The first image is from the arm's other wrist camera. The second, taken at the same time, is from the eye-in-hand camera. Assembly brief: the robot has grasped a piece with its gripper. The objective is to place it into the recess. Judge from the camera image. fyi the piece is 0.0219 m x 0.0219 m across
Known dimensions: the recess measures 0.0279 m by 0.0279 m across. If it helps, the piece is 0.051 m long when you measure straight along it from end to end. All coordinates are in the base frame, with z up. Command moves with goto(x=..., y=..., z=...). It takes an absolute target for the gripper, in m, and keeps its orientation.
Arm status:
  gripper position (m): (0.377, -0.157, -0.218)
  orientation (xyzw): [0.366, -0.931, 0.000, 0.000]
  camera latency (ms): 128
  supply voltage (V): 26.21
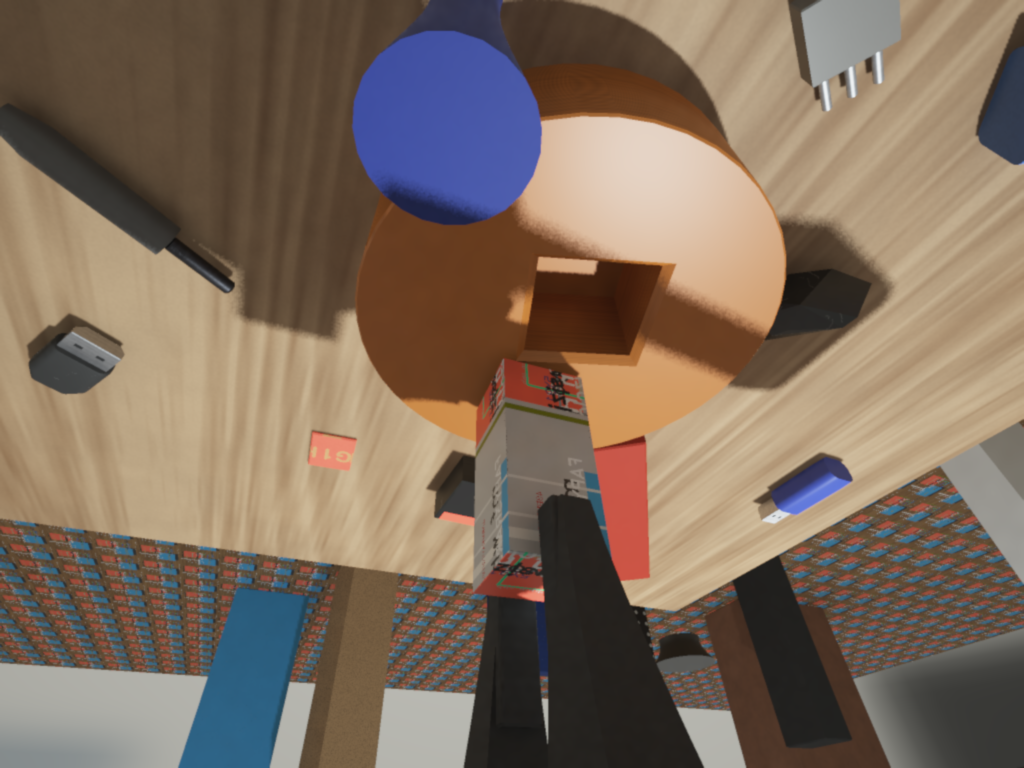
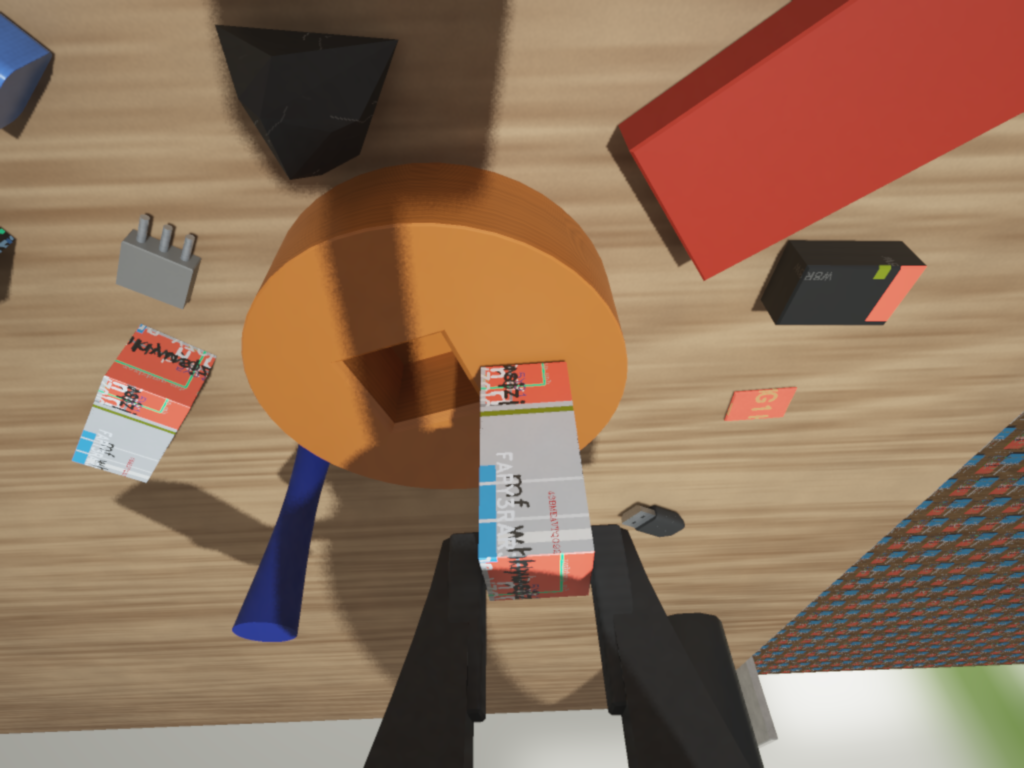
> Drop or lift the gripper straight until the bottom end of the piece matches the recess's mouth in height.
goto(x=0.377, y=-0.157, z=-0.219)

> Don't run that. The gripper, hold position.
goto(x=0.377, y=-0.157, z=-0.218)
